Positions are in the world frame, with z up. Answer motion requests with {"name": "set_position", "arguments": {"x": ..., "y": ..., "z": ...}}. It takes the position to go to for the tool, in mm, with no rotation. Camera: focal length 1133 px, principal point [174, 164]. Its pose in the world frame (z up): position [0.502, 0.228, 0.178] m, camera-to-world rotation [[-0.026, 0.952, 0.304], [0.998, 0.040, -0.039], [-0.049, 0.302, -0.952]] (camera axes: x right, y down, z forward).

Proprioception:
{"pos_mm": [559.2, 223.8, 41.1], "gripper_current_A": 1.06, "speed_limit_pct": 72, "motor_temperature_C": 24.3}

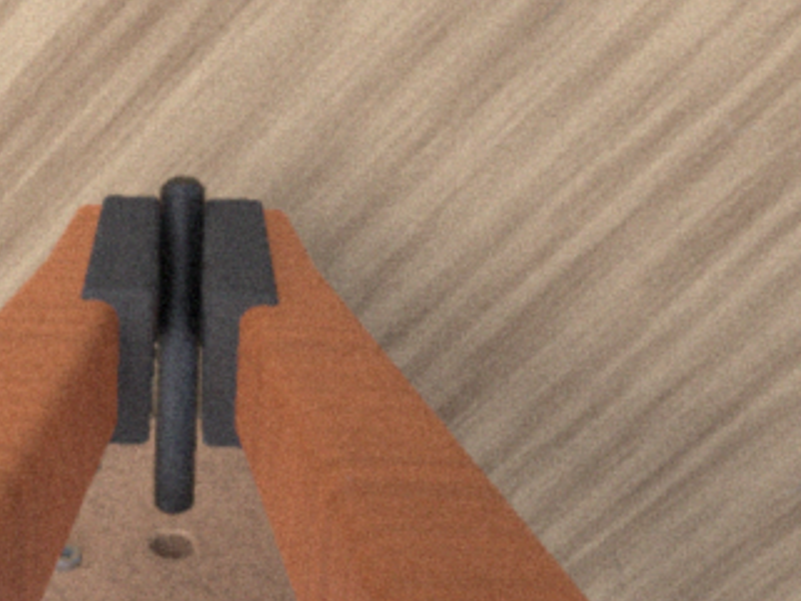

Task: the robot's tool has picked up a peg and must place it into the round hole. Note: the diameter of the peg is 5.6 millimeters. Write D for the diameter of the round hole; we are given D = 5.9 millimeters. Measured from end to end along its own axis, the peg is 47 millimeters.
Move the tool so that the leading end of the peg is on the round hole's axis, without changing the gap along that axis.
{"name": "set_position", "arguments": {"x": 559.2, "y": 223.8, "z": 41.1}}
